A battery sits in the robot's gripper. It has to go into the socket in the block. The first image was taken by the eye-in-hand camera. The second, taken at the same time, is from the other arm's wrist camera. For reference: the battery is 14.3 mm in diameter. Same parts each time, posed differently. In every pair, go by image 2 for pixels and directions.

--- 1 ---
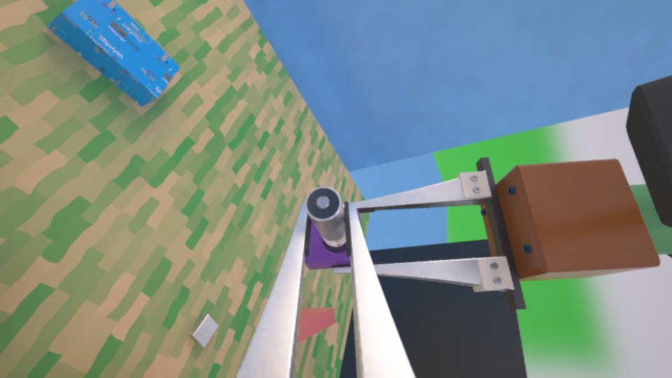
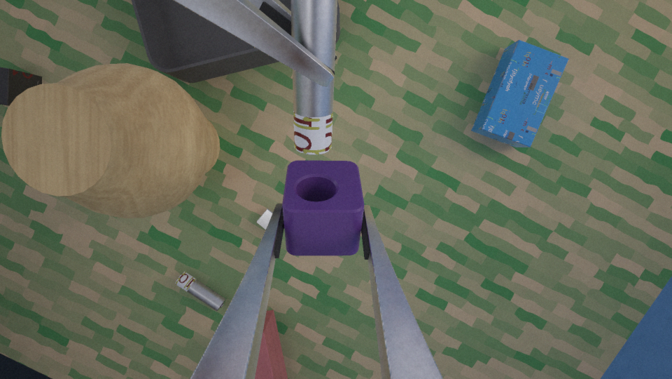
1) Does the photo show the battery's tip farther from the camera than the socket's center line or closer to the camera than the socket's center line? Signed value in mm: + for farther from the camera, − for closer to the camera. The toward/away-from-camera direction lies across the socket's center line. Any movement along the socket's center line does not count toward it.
+1.1
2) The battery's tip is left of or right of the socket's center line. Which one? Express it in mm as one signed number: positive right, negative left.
-1.3
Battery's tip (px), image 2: (312, 147)
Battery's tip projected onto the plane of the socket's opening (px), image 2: (313, 185)
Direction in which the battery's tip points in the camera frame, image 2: [-0.04, 0.85, 0.52]

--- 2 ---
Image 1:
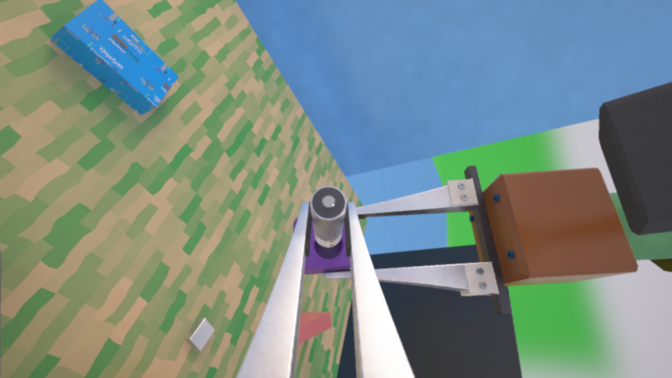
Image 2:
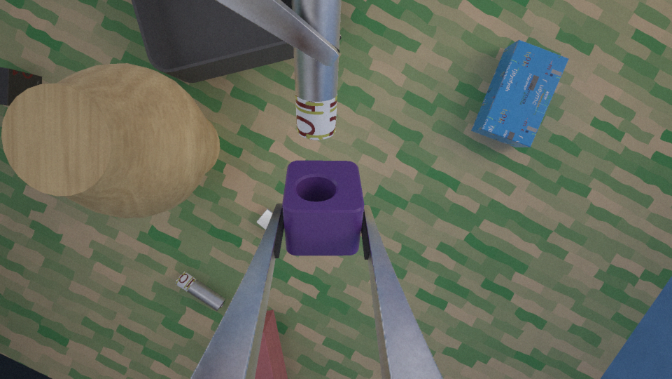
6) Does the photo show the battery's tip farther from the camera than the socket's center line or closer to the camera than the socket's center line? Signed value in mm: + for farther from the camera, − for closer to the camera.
0.0
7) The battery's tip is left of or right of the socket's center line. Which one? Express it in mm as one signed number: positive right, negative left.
0.0
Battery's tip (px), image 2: (316, 130)
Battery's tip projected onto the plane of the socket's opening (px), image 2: (316, 186)
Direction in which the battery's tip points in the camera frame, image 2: [-0.04, 0.78, 0.63]

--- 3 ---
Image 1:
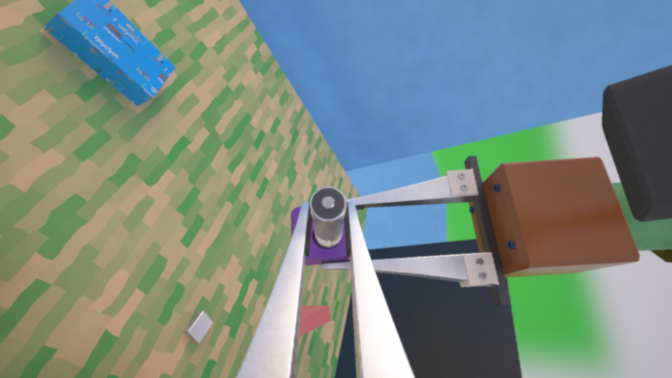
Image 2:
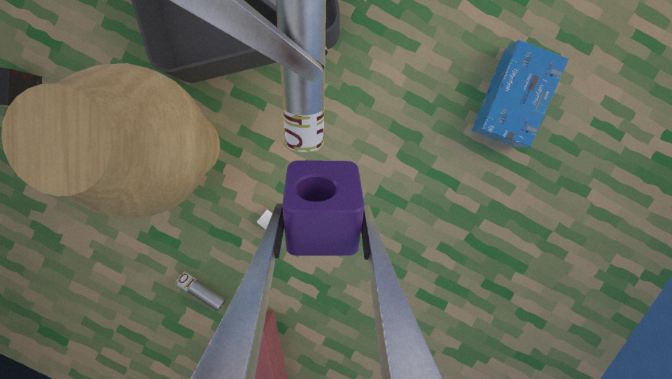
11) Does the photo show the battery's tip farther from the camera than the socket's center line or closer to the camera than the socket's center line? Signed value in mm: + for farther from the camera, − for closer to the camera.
-1.0
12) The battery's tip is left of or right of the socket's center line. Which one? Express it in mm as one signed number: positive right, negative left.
-4.4
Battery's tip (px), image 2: (304, 142)
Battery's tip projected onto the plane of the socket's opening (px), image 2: (305, 188)
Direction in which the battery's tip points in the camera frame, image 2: [-0.04, 0.78, 0.62]

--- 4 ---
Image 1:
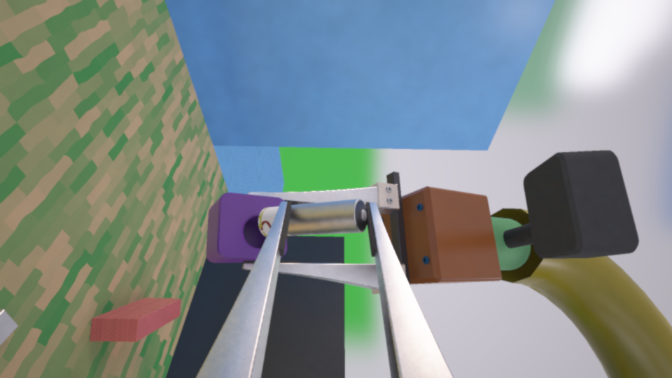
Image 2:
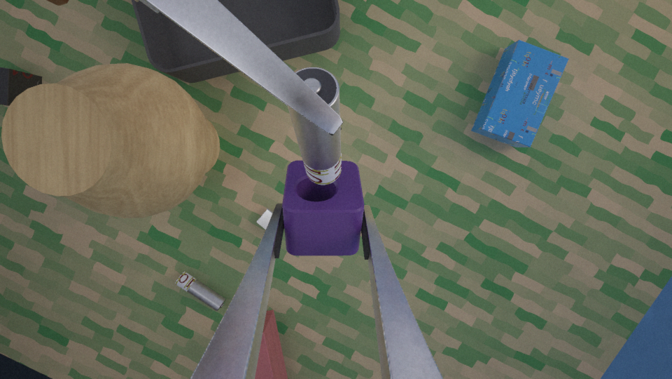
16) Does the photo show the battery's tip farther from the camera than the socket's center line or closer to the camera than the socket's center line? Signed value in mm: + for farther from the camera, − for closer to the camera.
-0.3
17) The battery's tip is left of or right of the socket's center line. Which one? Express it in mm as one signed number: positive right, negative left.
+3.0
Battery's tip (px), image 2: (323, 168)
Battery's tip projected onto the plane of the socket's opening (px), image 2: (323, 187)
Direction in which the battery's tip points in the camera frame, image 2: [0.03, 0.35, 0.94]

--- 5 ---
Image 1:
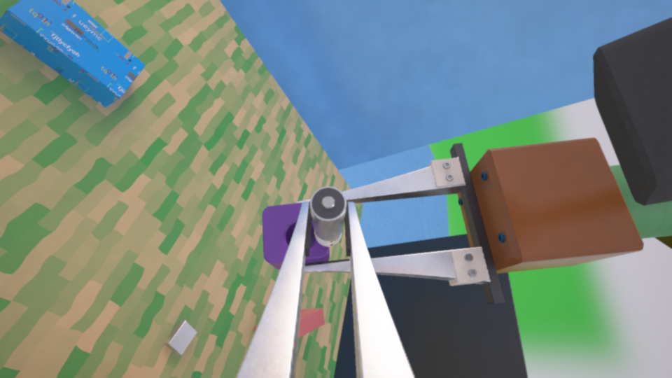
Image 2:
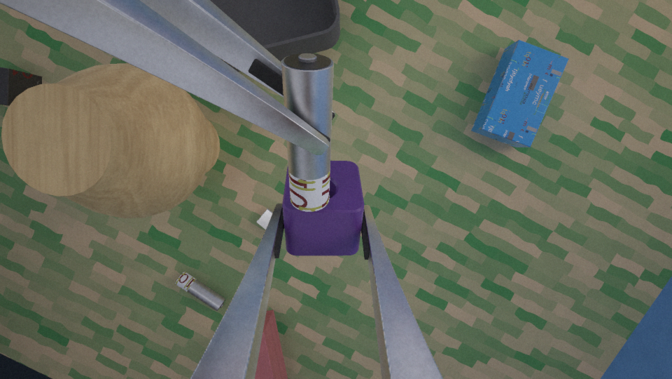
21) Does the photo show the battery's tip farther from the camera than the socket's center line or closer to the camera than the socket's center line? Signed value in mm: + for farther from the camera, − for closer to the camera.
-15.2
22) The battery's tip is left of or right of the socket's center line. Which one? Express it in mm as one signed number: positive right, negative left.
-2.5
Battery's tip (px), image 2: (309, 199)
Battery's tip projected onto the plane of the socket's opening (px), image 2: (310, 211)
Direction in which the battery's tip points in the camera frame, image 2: [-0.04, 0.77, 0.64]
